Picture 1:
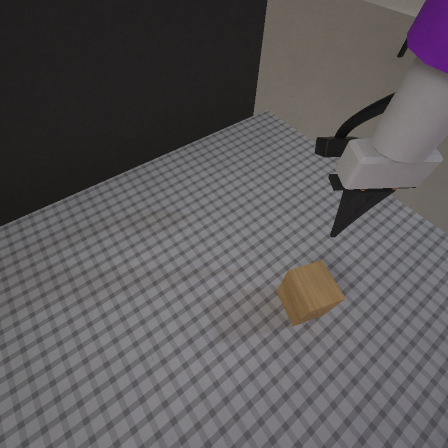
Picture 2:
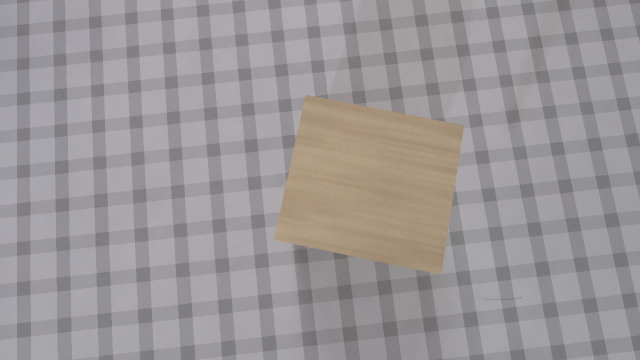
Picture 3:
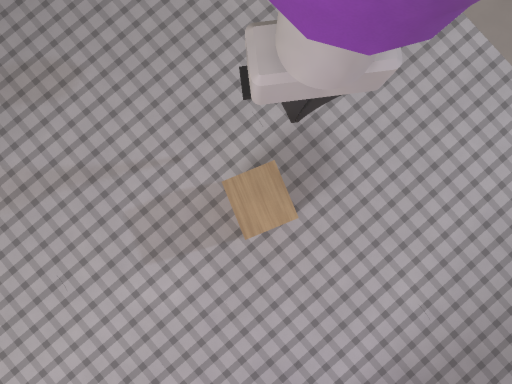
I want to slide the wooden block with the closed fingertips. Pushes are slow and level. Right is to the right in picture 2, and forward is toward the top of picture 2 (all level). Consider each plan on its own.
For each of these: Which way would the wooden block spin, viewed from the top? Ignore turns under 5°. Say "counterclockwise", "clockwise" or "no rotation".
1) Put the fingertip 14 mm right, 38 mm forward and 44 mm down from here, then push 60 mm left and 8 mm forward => clockwise
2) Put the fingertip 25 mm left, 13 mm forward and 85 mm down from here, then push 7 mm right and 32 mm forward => counterclockwise
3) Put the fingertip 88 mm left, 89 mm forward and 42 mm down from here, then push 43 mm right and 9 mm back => clockwise
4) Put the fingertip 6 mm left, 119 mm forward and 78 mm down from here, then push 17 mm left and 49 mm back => clockwise
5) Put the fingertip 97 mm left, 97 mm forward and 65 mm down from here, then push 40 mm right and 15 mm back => clockwise
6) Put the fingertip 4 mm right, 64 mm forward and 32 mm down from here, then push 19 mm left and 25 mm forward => counterclockwise
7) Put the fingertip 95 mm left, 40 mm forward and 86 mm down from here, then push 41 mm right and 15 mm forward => counterclockwise
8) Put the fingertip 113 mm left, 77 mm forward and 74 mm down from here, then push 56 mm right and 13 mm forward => clockwise
